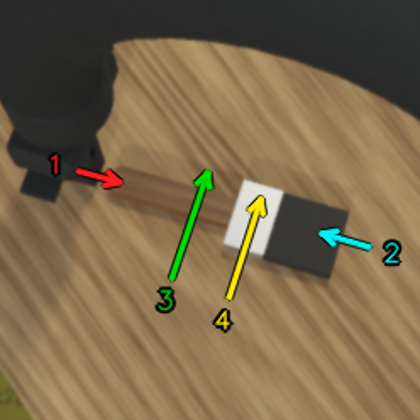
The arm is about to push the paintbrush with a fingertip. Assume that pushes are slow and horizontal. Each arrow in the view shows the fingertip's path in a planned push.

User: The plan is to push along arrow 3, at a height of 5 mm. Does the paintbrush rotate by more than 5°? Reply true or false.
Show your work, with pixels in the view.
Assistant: The push goes from (171, 278) to (207, 172).
In the view, it goes mostly up.
The center of mass is at (243, 217).
The push's line passes left of the center of mass.
Pushing up, left of the center of mass, turns it clockwise.
Answer: true
